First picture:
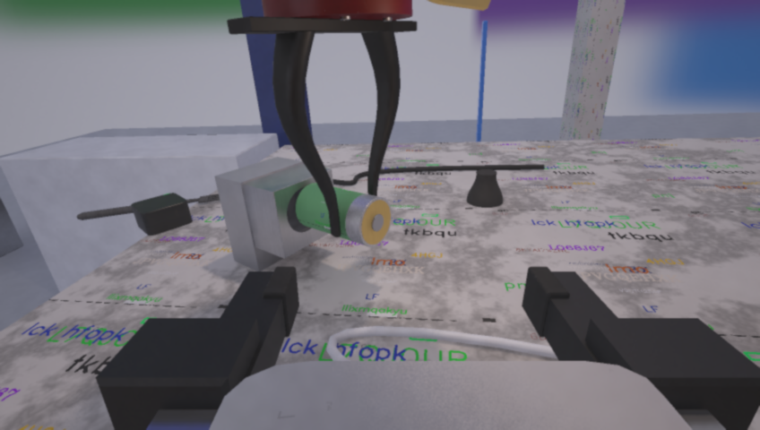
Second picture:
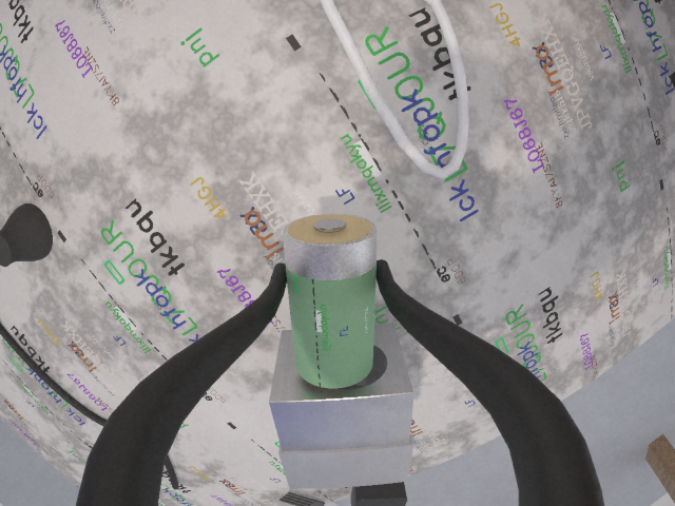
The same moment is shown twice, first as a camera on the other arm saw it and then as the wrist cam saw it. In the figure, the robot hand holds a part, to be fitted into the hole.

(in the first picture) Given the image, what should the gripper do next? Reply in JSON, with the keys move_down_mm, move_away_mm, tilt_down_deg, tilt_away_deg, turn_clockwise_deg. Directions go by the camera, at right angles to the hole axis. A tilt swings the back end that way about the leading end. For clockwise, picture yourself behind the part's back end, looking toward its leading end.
{"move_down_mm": 5.0, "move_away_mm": -4.1, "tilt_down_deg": 0, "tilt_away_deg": 3, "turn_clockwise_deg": 0}
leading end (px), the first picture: [312, 204]
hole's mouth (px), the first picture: [304, 209]
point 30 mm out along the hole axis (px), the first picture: [335, 218]
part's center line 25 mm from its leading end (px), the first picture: [337, 211]
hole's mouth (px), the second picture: [348, 362]
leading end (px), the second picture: [334, 362]
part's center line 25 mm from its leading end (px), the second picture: [332, 314]
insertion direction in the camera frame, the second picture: [0.06, 0.92, 0.38]
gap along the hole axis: 2.6 mm
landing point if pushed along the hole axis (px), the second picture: [334, 366]
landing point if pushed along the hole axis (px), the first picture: [310, 204]
